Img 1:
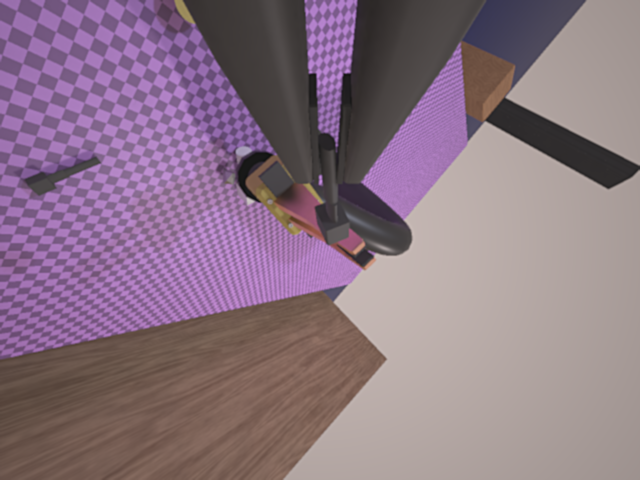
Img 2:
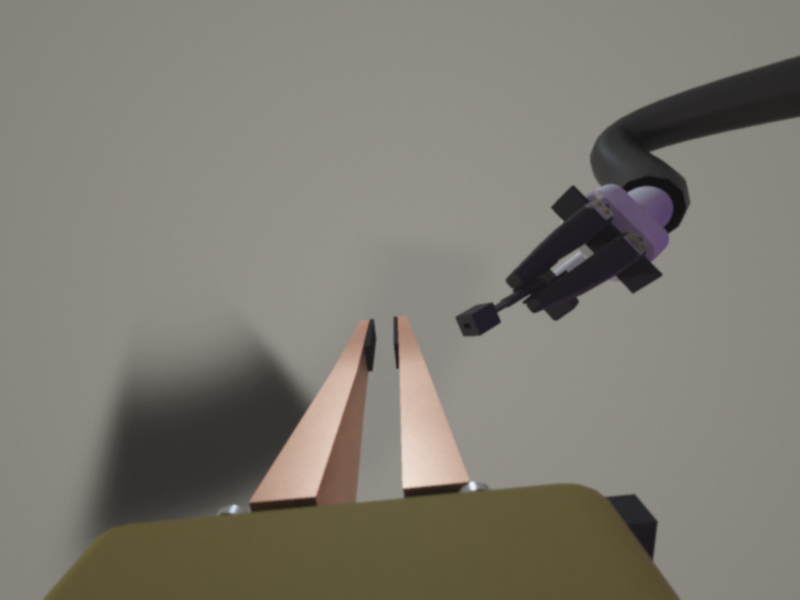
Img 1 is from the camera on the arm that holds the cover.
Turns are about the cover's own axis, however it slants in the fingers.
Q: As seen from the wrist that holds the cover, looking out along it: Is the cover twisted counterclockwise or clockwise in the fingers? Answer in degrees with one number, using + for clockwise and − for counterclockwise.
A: -22
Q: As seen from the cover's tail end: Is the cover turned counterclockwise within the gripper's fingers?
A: Yes
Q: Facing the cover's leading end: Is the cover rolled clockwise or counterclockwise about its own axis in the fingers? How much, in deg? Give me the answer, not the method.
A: Clockwise, 22°
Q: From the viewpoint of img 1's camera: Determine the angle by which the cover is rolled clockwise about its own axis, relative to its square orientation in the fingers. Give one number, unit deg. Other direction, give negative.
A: -22
